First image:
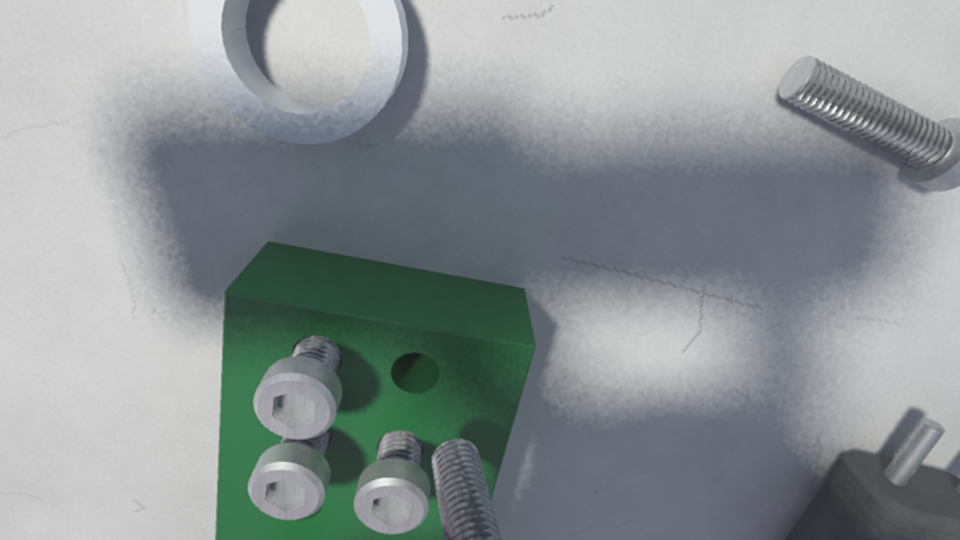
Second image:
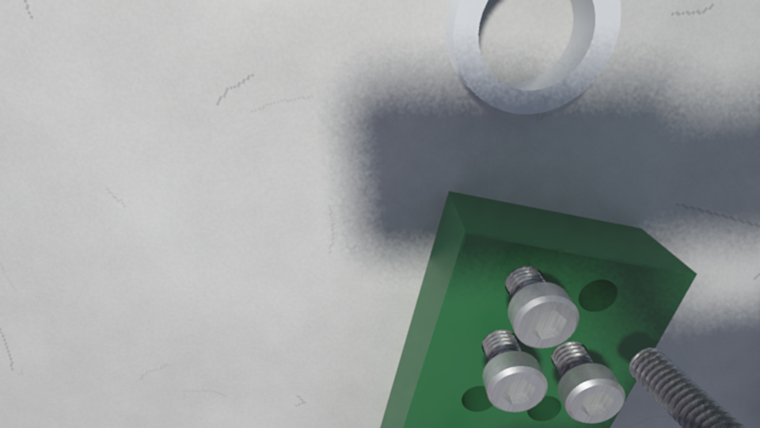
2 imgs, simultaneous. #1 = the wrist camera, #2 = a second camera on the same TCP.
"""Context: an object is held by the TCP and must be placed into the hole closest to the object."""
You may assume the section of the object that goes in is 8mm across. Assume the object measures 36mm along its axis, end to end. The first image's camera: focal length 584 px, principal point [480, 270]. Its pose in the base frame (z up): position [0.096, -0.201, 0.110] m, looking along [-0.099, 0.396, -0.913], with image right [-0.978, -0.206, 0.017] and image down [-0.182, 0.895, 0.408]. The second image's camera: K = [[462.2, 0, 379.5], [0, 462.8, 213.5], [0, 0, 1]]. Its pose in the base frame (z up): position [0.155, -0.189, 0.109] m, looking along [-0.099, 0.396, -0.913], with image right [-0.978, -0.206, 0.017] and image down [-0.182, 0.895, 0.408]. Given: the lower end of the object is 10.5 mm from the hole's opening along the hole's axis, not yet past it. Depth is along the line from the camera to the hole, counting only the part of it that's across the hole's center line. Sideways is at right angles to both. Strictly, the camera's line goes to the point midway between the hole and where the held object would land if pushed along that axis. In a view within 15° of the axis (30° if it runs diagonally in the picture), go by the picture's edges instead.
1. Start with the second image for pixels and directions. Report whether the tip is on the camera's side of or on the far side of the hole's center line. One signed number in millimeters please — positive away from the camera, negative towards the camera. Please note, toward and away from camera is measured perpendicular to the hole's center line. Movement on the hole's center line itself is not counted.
11.8

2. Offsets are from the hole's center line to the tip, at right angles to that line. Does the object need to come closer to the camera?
Yes.

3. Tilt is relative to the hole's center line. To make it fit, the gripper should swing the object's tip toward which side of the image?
Right

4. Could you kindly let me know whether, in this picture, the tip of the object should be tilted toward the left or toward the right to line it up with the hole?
The tip should be tilted toward the right.

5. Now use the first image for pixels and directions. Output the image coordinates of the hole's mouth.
[415, 373]

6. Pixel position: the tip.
[454, 456]

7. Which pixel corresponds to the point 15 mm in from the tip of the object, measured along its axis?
[470, 527]

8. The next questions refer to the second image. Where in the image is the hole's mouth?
[597, 296]

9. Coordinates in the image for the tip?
[644, 361]

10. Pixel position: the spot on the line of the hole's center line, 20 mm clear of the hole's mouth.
[646, 358]

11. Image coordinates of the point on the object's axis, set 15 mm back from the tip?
[702, 418]

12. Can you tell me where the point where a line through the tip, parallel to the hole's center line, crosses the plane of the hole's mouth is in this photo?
[620, 330]

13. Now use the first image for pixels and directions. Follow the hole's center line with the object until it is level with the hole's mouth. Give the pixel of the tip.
[456, 416]
